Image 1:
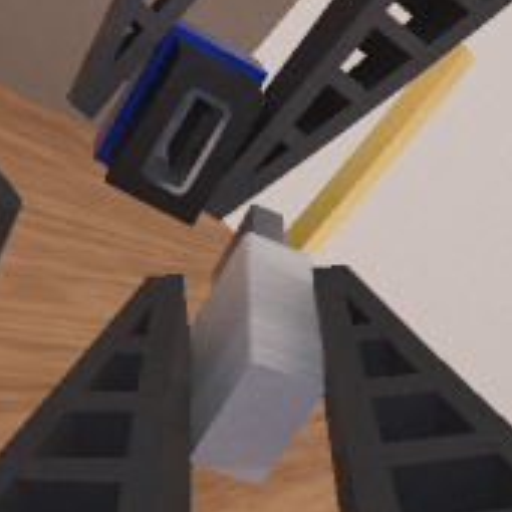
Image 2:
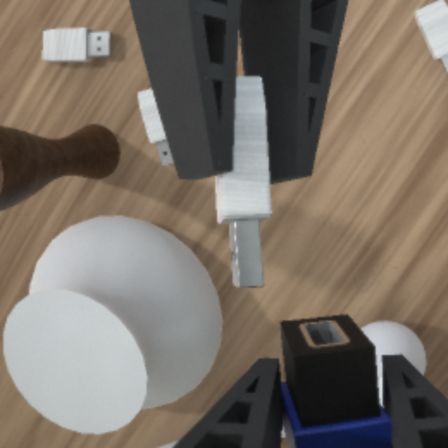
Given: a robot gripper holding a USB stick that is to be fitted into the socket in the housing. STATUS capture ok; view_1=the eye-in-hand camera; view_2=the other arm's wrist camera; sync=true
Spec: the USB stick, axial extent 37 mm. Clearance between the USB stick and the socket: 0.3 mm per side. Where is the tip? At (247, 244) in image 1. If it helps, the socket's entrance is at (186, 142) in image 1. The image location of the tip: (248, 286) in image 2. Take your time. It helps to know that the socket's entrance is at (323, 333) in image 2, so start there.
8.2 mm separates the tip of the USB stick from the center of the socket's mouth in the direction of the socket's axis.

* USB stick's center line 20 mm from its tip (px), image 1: (251, 330)
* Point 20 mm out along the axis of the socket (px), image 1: (198, 189)
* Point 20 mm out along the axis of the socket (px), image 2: (314, 222)
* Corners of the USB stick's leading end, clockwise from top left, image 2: (233, 285), (256, 284), (264, 286), (238, 288)
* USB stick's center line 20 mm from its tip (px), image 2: (240, 177)
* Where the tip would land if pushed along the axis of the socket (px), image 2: (252, 328)
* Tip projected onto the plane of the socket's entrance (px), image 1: (239, 222)

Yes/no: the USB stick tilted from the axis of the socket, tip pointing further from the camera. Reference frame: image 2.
No

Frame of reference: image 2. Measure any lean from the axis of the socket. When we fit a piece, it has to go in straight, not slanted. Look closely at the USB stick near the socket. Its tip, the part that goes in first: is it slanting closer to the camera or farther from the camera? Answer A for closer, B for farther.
A

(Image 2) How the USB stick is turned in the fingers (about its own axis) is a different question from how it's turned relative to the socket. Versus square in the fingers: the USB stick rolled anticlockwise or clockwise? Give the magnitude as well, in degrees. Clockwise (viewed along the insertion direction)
Clockwise, 30°

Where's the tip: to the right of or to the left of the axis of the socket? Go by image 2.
Left

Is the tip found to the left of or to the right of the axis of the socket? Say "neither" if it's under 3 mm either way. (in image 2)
Left

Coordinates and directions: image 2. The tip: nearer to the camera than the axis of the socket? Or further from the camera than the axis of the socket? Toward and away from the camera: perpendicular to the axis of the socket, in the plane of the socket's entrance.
Further

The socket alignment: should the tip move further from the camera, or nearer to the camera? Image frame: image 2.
Nearer
